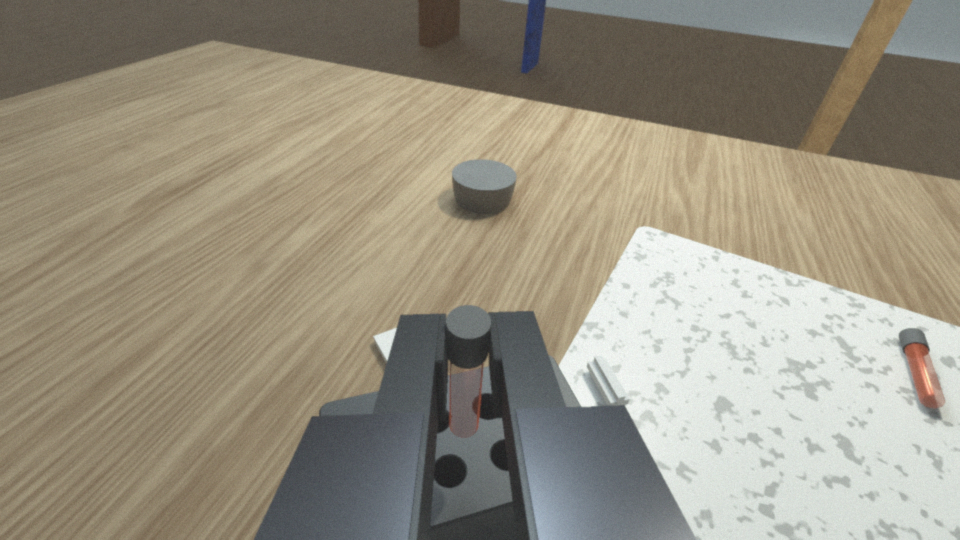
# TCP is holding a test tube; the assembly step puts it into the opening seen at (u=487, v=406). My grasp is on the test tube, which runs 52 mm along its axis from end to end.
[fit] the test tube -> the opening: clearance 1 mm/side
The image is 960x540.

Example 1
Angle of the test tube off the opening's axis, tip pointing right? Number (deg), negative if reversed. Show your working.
Tip at (463, 425)
50 mm back along its center line: (468, 326)
If it were straight, that would be at (470, 319)
The difference has a component of 1.2 px left
At about 3.77 px/mm, that's 1.2 / 3.77 = 0.3 mm
Its tail end leans asin(0.3 / 50) = 0° that way
So: 0
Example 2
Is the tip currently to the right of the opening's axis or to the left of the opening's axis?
left
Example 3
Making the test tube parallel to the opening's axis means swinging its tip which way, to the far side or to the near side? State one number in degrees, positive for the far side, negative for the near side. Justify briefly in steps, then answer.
If it were straight, the test tube would be seen about 33° from end-on
It's seen about 30° from end-on
Its tail end leans 33 - 30 = 3° to the near side, so its tip points to the far side
So: -3
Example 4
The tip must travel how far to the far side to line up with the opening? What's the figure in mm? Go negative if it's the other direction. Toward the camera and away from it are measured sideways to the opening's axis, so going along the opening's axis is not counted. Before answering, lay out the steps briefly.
Tip at (463, 425), opening at (487, 406)
Gap along the axis ≈ 19.9 mm
Pushed straight in, it lands at (461, 457)
Its miss has a component of 52.9 px to the near side
Scale that way ≈ 2.36 px/mm
Offset = 52.9 / 2.36 = 22.4 mm
So: +22.4
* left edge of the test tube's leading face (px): (450, 424)
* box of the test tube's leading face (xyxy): [450, 414, 476, 437]
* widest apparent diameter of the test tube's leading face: 26 px
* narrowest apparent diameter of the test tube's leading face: 24 px
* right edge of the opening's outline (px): (502, 407)
